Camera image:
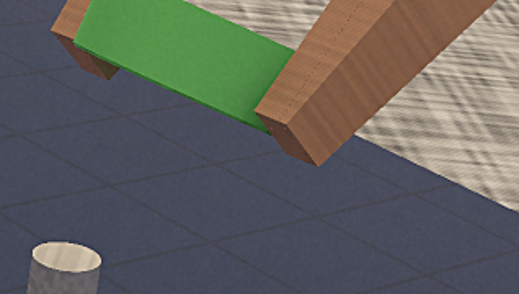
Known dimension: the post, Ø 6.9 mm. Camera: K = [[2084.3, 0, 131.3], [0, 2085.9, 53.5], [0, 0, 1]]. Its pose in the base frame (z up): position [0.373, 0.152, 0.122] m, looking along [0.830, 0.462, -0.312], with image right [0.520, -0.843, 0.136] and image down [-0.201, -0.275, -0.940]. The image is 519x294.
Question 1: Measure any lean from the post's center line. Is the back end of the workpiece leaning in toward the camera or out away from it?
away
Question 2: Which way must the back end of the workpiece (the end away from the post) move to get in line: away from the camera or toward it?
Toward it
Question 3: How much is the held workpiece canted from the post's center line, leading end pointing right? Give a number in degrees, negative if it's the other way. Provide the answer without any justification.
-16
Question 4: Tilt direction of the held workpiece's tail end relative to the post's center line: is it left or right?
right
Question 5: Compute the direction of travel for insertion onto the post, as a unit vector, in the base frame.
[0.00, 0.00, -1.00]
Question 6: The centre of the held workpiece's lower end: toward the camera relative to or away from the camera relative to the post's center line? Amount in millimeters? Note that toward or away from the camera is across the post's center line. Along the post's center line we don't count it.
away, 8.7 mm
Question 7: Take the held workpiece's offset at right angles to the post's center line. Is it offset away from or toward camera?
Away
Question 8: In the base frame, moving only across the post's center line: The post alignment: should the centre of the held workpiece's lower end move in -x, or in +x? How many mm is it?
-x, 12.6 mm
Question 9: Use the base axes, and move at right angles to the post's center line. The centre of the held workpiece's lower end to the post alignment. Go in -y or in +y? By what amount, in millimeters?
+y, 5.0 mm
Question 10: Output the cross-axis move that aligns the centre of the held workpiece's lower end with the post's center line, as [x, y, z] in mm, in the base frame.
[-12.6, 5.0, 0.0]
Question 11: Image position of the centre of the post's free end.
(66, 256)
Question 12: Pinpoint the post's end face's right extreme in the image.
(101, 261)
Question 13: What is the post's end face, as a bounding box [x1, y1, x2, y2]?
[32, 242, 101, 271]
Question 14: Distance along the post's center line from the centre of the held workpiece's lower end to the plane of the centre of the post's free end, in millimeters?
15.1 mm
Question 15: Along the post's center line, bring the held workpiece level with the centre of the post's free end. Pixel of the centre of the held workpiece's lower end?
(174, 237)
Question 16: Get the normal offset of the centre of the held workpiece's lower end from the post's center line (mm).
13.6 mm
